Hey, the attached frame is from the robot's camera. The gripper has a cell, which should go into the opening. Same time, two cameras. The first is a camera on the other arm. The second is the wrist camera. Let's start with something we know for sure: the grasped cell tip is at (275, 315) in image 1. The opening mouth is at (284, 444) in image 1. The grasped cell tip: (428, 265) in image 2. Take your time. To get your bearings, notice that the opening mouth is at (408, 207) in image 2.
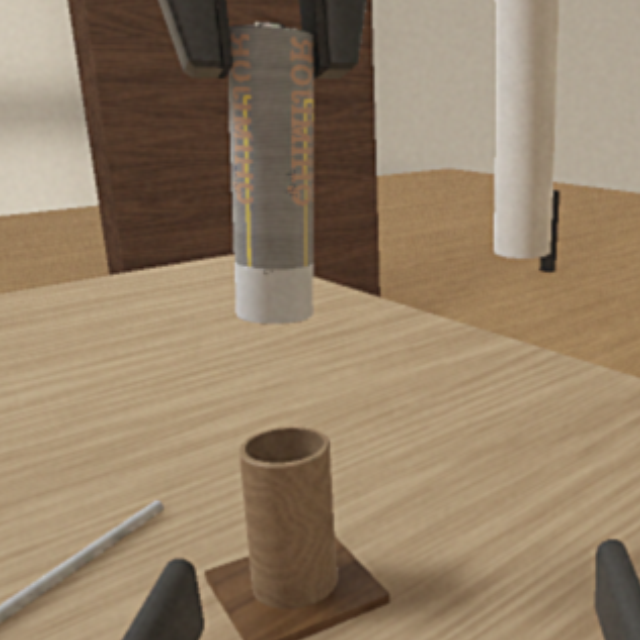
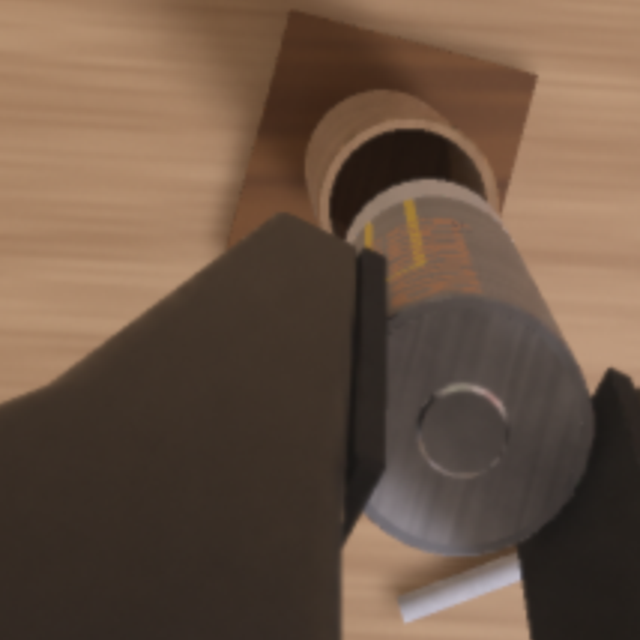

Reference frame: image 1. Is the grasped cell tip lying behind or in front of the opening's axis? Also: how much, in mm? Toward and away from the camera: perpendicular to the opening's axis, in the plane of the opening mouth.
2 mm behind
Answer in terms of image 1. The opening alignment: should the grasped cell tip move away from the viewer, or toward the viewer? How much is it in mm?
2 mm toward
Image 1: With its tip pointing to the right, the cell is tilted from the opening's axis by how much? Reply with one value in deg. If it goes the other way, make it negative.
-3.2
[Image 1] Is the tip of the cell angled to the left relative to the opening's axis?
yes
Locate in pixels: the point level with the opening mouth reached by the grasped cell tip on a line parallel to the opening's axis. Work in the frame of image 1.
(285, 442)
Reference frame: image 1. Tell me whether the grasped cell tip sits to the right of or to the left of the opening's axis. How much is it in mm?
0 mm
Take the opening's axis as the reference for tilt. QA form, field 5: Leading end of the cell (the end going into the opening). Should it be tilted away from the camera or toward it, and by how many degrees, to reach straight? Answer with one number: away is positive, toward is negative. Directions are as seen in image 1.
2.1°
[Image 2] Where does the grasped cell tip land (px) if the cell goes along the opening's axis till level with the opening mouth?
(399, 217)
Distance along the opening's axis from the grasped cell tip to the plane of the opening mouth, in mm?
35 mm
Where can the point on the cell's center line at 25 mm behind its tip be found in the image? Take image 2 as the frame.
(438, 312)
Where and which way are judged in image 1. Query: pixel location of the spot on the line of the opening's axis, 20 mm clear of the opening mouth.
(279, 373)
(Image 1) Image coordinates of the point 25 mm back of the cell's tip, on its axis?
(273, 212)
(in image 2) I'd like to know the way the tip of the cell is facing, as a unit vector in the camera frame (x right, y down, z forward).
[-0.03, -0.02, 1.00]
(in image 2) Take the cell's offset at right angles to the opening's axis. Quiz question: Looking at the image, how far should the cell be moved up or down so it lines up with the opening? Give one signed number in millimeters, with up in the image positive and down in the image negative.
+1 mm
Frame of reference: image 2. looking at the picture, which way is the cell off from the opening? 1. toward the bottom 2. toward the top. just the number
1
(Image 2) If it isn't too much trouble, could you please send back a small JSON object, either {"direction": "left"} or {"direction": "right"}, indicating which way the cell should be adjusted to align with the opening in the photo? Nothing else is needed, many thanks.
{"direction": "right"}
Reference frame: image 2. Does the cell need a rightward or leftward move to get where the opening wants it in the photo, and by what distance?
Rightward, 1 mm
